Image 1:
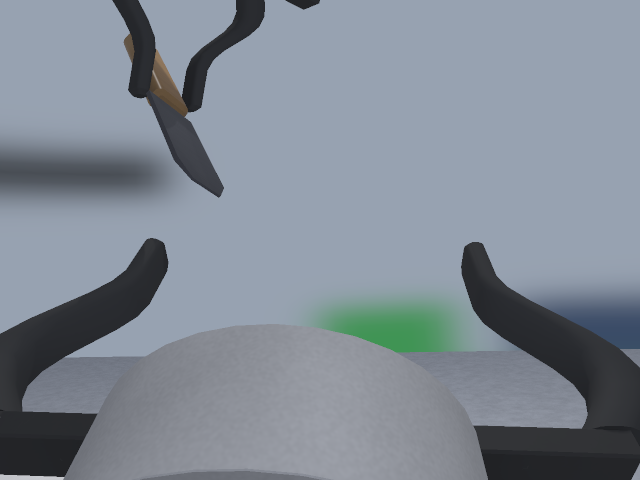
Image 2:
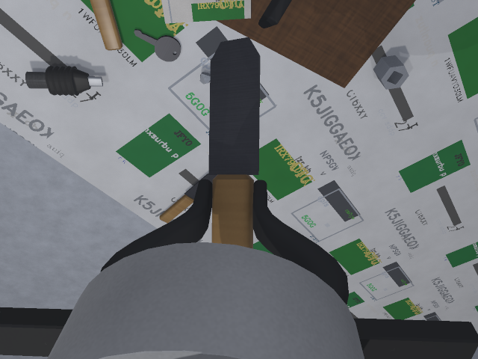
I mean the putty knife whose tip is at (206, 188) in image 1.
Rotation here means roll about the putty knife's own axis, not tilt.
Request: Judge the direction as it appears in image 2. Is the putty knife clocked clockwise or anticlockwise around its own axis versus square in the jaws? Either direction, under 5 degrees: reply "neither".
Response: anticlockwise
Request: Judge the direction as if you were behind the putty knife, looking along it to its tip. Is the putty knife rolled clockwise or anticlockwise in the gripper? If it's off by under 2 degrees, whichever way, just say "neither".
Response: anticlockwise
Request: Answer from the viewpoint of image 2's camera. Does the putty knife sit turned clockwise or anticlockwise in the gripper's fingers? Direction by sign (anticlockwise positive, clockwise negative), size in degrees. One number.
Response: 22
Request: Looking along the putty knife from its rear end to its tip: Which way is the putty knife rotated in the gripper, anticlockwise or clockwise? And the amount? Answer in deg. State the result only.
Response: anticlockwise, 22 degrees
